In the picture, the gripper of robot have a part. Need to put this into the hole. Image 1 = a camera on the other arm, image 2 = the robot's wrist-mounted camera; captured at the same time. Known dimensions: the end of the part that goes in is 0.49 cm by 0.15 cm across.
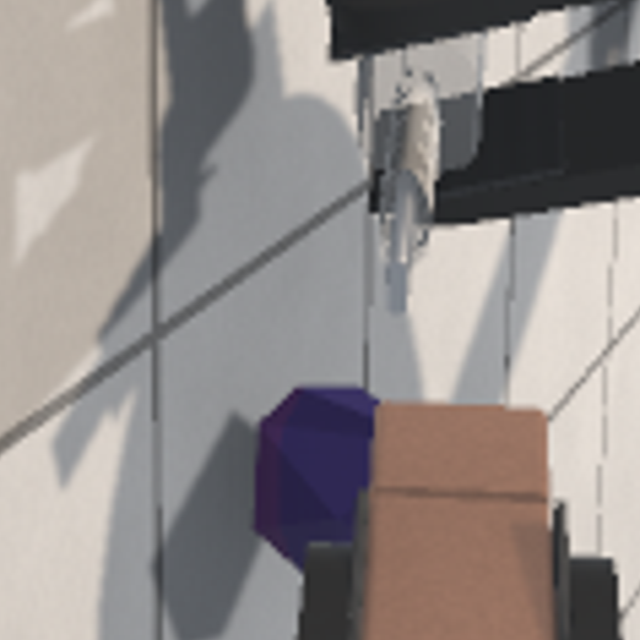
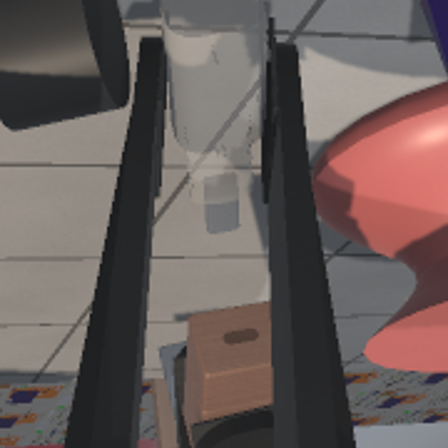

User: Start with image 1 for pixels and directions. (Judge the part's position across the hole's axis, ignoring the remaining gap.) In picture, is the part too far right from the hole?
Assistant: No
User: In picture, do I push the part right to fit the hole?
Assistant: Yes
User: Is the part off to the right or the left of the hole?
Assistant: It's off to the left.
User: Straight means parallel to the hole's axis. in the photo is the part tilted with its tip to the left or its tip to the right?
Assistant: left
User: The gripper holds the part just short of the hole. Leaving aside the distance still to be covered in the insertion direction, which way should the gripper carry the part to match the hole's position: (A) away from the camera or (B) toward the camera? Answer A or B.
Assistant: A
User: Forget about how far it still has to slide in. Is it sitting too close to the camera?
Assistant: Yes
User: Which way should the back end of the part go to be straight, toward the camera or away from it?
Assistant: Away from the camera, by 5°.
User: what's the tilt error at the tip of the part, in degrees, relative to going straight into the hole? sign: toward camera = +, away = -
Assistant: -5°
